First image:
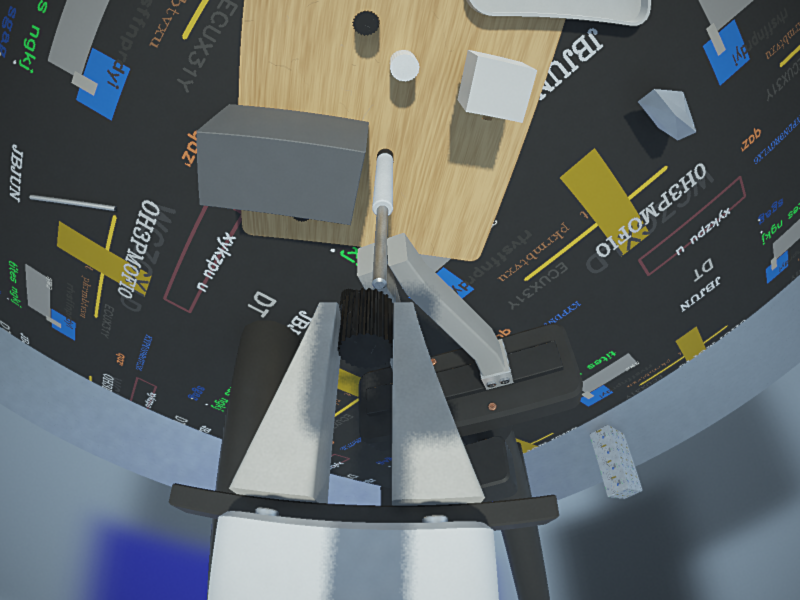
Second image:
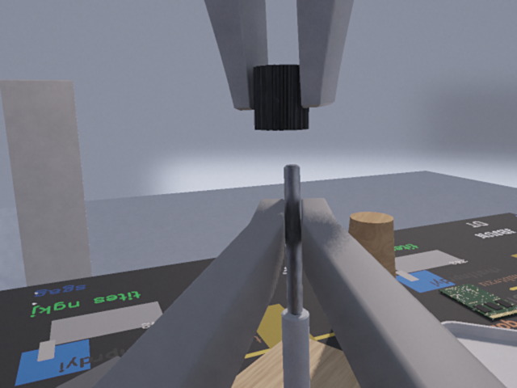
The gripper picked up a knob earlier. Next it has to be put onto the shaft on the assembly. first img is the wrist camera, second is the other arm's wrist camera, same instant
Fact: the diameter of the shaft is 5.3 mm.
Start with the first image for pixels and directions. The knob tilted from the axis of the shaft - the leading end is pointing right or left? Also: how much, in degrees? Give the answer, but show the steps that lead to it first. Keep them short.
Leading end at (367, 306)
10 mm back along its center line: (367, 329)
If it were straight, that would be at (366, 330)
The difference has a component of 0.6 px right
At about 3.21 px/mm, that's 0.6 / 3.21 = 0.2 mm
Its rear end leans asin(0.2 / 10) = 1° that way, so its leading end points left
Answer: left, 1°
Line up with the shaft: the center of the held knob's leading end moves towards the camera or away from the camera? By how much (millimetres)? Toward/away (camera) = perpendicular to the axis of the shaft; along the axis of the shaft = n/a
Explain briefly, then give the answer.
The first image: leading end at (367, 306), shaft at (379, 285)
The second image: leading end at (281, 129), shaft at (291, 164)
Let g be the gap along the axis, d the offset away from the first image's camera, and s the offset to the right in the first image
s ≈ -3.5 mm
In the first image it looks 7.2 mm out along the axis: 0.68 g + 0.73 d + 0.01 s = 7.2
In the second image it looks 11.3 mm out along the axis: 0.99 g - 0.13 d - 0.07 s = 11.3
Solving: g = 11.1 mm, d = -0.4 mm
Answer: away, 0.4 mm
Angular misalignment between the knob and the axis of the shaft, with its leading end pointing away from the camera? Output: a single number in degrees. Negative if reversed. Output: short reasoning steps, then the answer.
If it were straight, the knob would be seen about 46° from end-on
It's seen about 45° from end-on
Its rear end leans 46 - 45 = 1° towards the camera, so its leading end points away from the camera
Answer: 1
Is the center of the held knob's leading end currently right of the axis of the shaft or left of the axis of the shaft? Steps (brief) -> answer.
Leading end at (367, 306), shaft at (379, 285)
Gap along the axis ≈ 11.1 mm
Pushed straight on, it lands at (369, 283)
Its miss has a component of 10.0 px left
Scale that way ≈ 2.85 px/mm
Offset = 10.0 / 2.85 = 3.5 mm
Answer: left
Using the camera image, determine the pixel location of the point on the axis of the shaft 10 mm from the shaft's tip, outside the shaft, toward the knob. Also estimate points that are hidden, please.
(378, 305)
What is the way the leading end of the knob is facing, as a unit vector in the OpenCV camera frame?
[-0.04, -0.70, 0.72]
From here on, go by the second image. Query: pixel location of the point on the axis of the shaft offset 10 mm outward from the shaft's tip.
(291, 132)
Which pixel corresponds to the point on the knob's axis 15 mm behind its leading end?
(281, 79)
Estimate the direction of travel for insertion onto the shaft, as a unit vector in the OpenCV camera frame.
[0.04, 0.98, 0.21]
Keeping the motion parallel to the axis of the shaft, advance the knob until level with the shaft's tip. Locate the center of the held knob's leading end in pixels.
(282, 164)
